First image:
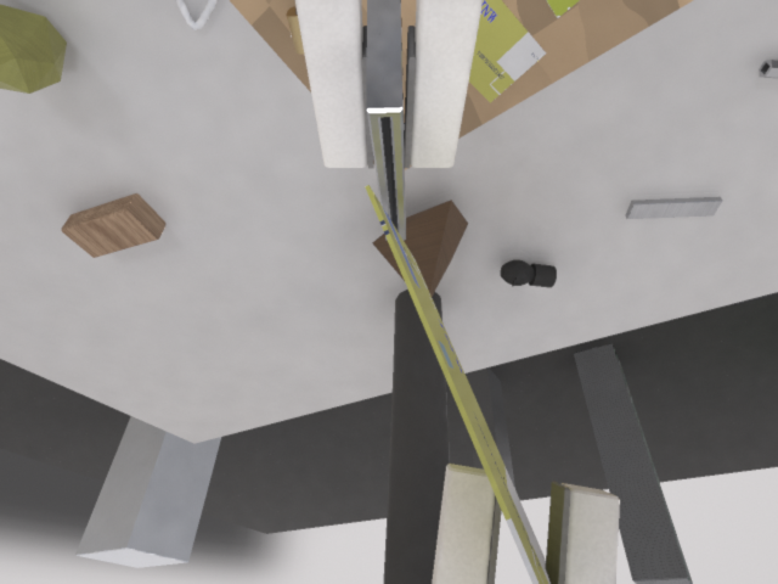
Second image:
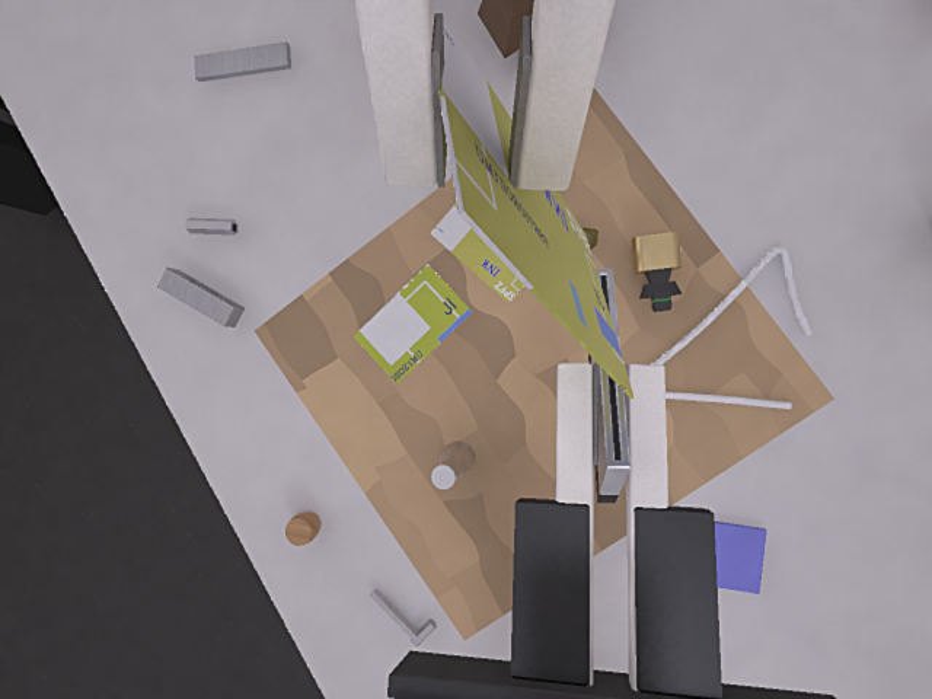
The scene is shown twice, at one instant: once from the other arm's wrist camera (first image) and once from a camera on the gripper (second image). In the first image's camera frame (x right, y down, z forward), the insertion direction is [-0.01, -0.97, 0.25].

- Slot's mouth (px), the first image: [391, 193]
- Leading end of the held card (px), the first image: [395, 230]
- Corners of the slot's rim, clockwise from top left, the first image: [380, 121], [390, 120], [398, 237], [392, 237]
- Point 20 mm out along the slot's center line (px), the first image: [393, 280]
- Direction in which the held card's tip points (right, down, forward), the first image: [-0.36, -0.89, 0.27]
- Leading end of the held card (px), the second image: [606, 310]
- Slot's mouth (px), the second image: [610, 359]
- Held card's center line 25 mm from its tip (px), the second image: [575, 267]
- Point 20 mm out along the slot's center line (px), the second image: [616, 326]
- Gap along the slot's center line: 3.3 mm
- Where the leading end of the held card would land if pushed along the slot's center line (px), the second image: [606, 315]
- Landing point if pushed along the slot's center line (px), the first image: [395, 218]

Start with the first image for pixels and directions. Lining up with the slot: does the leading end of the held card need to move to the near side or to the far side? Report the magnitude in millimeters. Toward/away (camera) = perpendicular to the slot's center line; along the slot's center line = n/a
13.6 mm to the near side

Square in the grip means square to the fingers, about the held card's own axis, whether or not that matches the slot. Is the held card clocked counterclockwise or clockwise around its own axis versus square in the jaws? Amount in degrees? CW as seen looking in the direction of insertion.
11° counterclockwise

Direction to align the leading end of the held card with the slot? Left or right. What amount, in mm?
0.7 mm left

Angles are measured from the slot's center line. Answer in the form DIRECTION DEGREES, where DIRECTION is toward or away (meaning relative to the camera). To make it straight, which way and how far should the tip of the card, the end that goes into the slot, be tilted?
toward 2

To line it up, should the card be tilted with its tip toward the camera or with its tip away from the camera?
Tilt it 2° with its tip toward the camera.

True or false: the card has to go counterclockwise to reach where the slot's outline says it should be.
False.

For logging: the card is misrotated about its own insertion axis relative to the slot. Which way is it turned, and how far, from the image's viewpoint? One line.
counterclockwise 10 degrees

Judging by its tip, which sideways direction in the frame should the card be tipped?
Right

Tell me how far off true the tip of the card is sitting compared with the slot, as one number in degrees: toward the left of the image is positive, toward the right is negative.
21°

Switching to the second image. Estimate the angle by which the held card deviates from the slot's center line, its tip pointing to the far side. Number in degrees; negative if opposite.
6
